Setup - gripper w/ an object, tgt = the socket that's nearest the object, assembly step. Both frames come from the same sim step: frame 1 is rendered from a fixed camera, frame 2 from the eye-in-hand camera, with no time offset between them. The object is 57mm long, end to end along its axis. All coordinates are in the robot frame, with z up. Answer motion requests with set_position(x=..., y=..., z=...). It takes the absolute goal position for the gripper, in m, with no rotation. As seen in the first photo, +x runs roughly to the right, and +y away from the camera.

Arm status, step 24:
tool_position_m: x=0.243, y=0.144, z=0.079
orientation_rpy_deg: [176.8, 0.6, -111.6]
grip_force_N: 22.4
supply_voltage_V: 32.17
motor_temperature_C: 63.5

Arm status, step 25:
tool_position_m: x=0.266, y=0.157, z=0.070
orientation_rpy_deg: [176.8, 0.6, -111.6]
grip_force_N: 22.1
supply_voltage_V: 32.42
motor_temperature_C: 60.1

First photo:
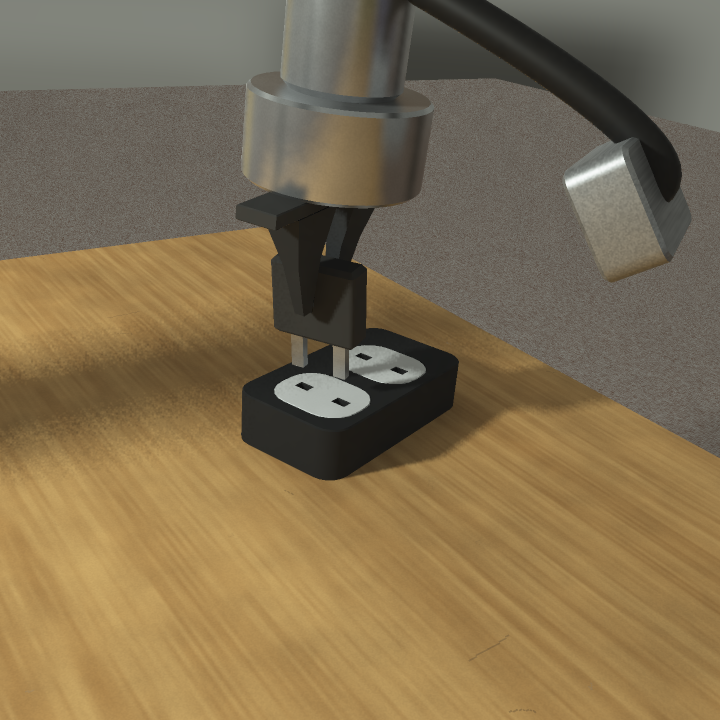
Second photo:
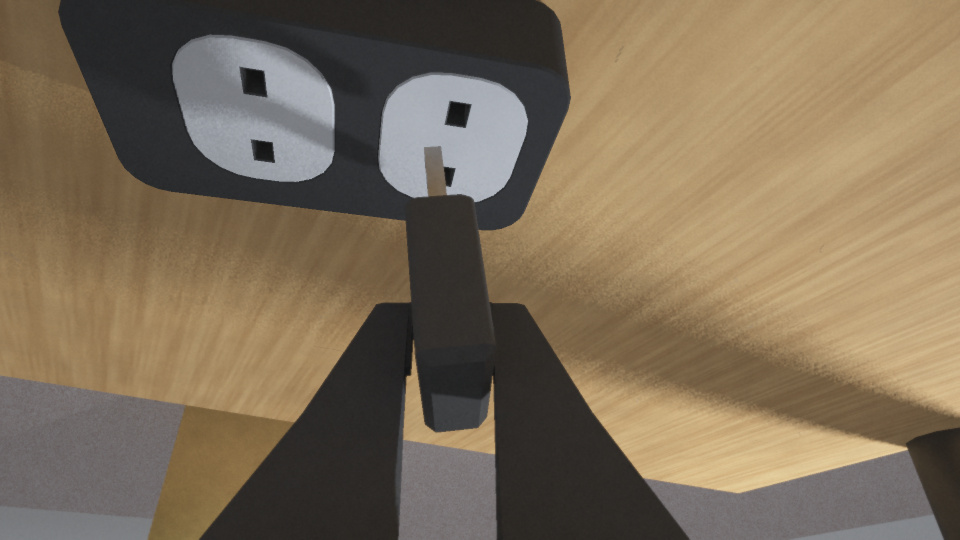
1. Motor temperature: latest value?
60.1 C
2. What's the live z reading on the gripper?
0.070 m
